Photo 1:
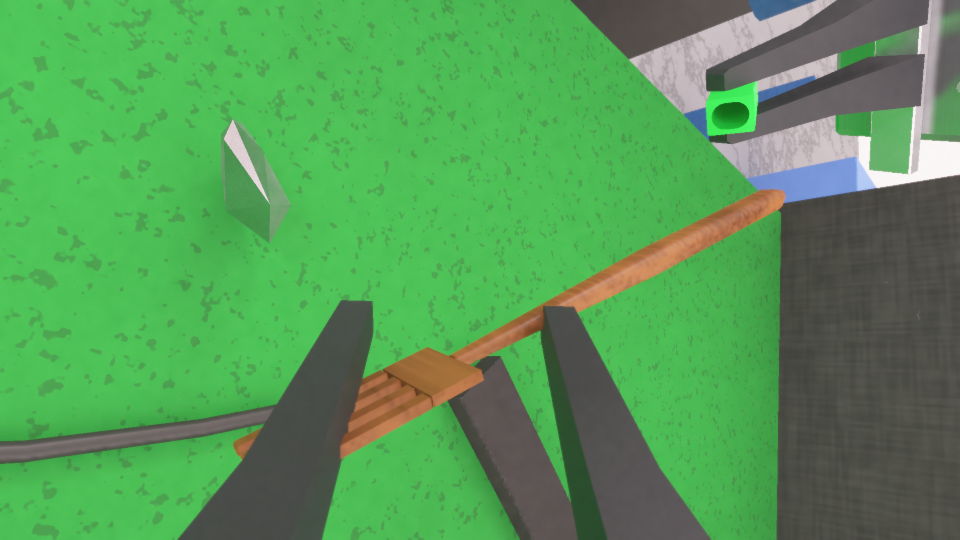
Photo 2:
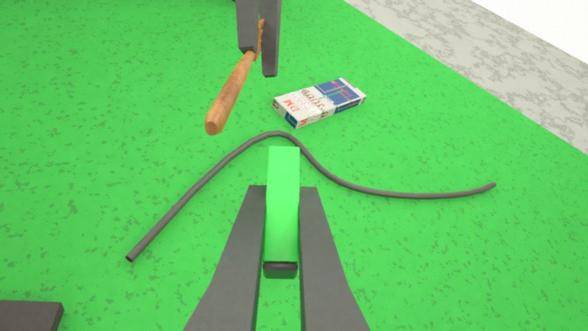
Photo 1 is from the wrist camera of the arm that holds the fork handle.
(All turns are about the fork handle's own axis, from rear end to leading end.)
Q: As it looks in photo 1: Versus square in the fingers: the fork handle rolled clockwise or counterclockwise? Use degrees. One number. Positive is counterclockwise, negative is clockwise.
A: 27

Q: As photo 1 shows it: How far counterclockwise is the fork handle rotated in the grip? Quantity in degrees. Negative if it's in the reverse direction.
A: 27

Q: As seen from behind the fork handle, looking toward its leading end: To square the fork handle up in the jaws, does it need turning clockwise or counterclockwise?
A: clockwise

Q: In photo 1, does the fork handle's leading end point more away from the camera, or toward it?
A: away

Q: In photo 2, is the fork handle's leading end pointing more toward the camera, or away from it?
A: toward
